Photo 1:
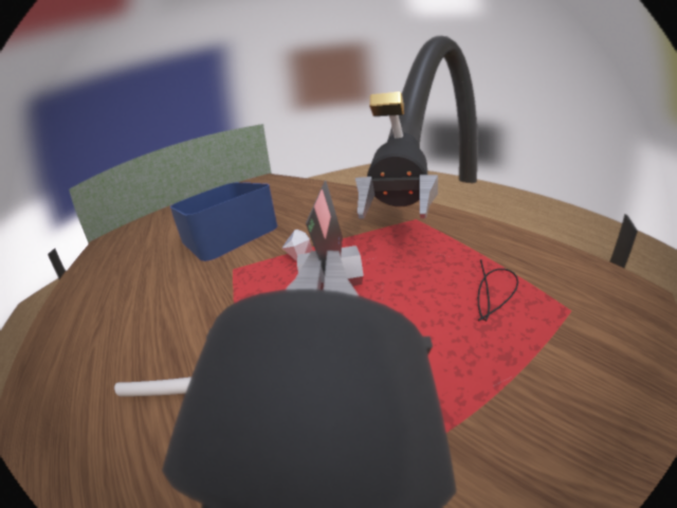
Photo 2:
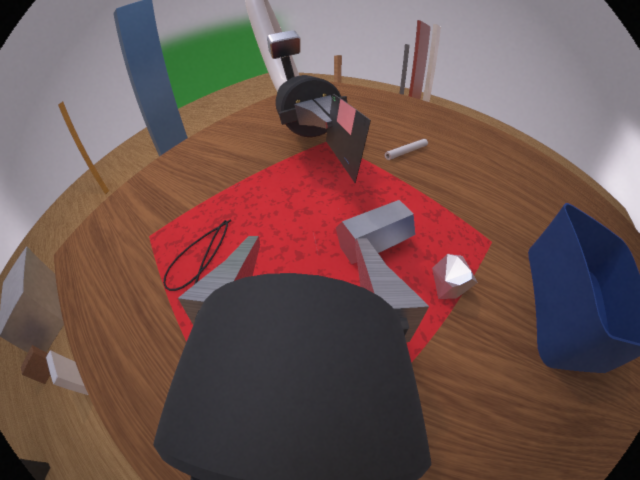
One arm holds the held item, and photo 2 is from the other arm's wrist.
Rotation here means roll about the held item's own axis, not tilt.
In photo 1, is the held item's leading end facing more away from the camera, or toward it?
away
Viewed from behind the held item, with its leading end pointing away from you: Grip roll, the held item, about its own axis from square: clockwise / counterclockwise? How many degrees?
counterclockwise, 16.6°
